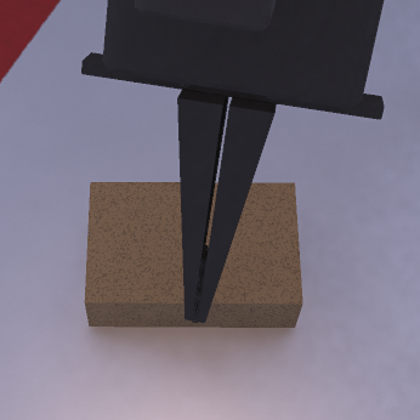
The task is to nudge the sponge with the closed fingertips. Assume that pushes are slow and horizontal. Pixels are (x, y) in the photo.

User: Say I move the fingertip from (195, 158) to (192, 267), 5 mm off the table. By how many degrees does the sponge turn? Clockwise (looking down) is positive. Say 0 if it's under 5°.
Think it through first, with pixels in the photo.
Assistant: In the photo, it goes mostly down.
The center of mass is at (192, 254). Projected to the push's height, it's at (191, 262).
The push's line passes through the center of mass.
Pushing down, through the center of mass, slides it with almost no turn.
Answer: 0
